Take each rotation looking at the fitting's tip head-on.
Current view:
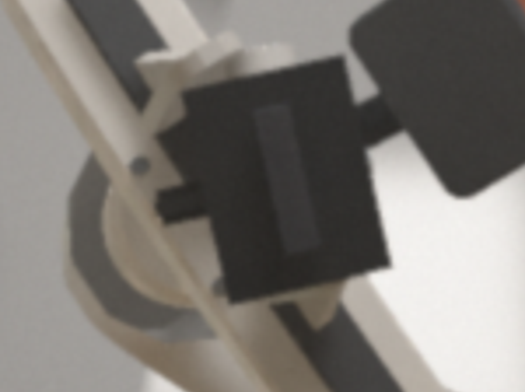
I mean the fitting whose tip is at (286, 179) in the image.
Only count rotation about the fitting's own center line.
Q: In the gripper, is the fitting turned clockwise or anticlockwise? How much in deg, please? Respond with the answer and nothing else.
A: Clockwise, 21°
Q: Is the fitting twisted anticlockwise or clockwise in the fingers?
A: Clockwise
